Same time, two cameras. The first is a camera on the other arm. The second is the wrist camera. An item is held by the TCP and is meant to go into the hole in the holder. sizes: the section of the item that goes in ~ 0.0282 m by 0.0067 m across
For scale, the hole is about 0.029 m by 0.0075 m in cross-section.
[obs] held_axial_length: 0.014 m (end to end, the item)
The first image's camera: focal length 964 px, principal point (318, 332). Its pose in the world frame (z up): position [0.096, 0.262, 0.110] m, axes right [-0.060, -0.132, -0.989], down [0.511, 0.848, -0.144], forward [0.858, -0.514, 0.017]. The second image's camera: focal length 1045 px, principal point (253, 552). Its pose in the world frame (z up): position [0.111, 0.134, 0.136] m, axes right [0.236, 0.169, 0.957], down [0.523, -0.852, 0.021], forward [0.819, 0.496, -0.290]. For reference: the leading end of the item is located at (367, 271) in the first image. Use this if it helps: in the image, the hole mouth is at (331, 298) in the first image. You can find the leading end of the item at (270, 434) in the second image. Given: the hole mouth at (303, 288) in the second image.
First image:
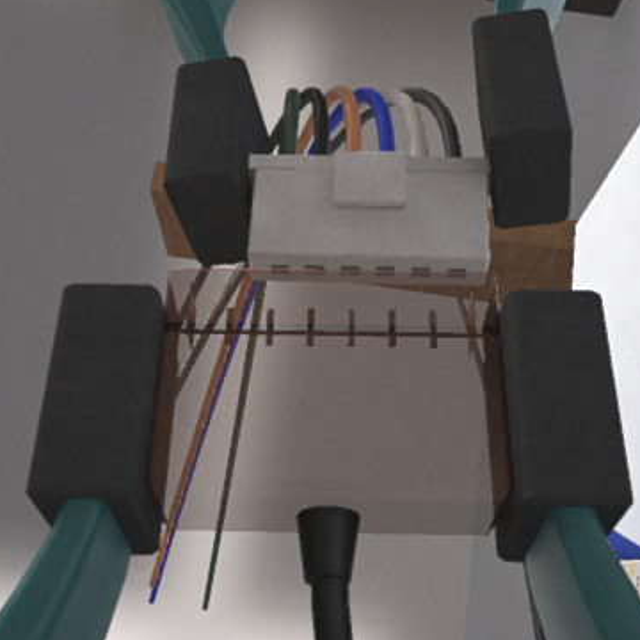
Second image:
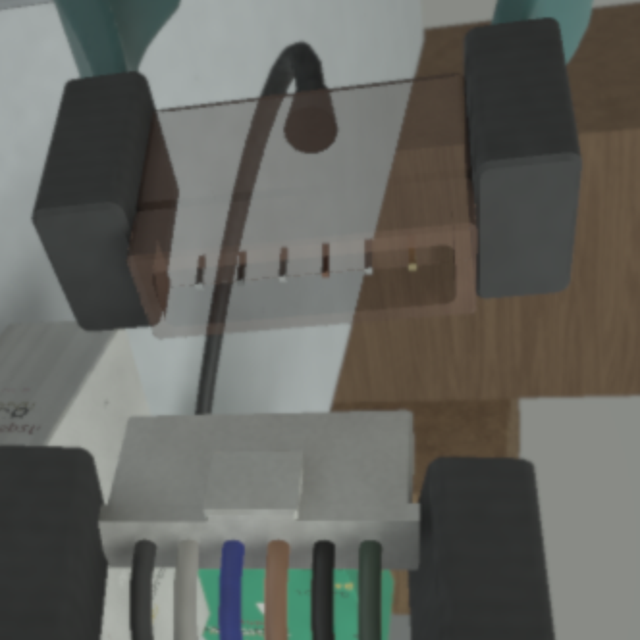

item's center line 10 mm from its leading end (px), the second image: (260, 511)
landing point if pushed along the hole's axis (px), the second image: (275, 358)
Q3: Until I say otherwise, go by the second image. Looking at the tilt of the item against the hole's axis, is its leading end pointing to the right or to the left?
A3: right
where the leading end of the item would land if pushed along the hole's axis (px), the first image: (368, 345)
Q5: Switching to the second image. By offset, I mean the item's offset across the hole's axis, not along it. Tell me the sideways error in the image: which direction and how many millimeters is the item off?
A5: Left, 2.4 mm
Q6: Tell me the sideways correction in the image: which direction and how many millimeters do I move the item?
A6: Right, 2.4 mm
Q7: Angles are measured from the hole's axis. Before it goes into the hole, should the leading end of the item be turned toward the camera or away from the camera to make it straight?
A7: toward
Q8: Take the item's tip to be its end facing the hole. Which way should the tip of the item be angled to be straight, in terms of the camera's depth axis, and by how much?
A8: Toward the camera, 5°
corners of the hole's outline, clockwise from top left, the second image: (148, 272), (455, 244), (456, 303), (167, 327)
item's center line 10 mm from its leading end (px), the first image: (369, 200)
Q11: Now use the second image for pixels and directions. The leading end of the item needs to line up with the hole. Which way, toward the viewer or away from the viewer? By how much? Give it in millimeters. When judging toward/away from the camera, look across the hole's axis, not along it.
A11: 10.2 mm toward
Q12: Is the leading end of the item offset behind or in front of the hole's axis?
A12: behind
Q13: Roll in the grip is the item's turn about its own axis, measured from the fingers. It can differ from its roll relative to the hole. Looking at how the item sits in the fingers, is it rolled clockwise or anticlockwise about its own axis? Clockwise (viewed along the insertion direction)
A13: anticlockwise
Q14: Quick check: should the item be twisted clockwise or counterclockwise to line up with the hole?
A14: counterclockwise
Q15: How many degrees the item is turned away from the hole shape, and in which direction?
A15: 2° clockwise
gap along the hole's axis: 10.2 mm
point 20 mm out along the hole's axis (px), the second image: (295, 452)
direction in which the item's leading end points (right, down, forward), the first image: [-0.05, 0.90, -0.43]
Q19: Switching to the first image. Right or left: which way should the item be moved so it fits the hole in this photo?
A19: left
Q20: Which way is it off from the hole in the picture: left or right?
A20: Right
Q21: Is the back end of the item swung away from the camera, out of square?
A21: No
